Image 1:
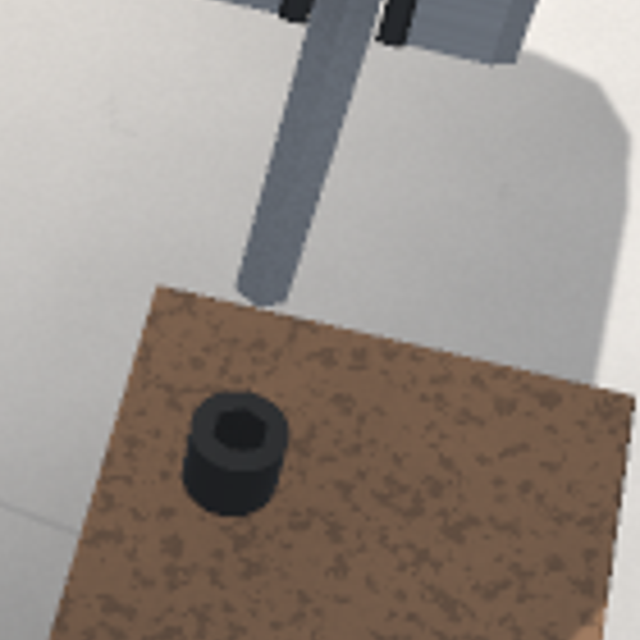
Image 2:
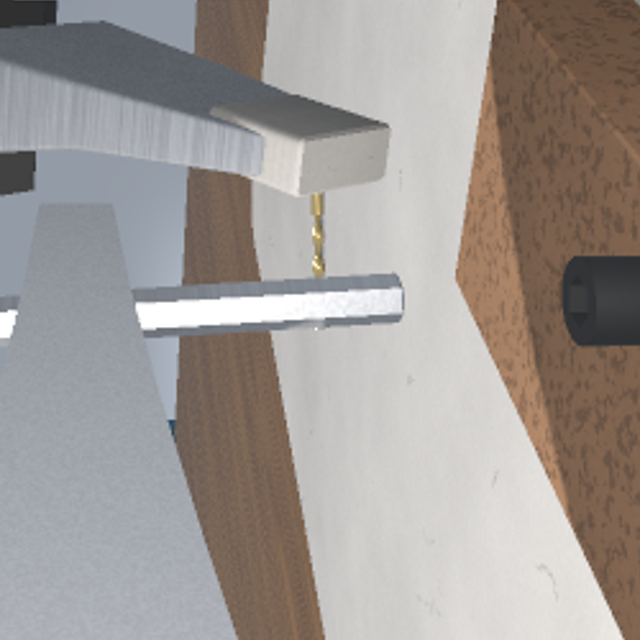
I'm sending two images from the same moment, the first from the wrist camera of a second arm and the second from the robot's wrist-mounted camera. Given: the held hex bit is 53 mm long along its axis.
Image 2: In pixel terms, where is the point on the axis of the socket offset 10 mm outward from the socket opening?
[467, 303]

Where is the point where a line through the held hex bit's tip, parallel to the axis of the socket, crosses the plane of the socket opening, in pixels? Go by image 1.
[231, 428]

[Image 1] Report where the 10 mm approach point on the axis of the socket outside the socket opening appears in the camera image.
[259, 346]

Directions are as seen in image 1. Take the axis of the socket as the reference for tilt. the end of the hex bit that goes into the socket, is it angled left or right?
left

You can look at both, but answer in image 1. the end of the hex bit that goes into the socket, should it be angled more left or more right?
right

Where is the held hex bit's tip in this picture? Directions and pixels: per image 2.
[399, 297]

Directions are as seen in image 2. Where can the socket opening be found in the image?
[578, 301]

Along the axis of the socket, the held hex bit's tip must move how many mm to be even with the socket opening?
16.1 mm

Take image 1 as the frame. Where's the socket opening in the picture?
[240, 430]

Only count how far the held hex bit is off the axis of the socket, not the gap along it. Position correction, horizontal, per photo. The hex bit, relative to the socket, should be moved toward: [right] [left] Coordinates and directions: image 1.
Right

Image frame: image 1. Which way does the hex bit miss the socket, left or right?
left

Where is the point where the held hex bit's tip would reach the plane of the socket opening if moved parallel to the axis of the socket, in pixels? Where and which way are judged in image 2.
[579, 294]

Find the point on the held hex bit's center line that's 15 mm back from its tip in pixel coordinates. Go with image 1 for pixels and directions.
[310, 126]

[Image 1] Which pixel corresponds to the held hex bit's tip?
[262, 287]

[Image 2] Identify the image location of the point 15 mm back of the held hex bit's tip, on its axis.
[229, 308]
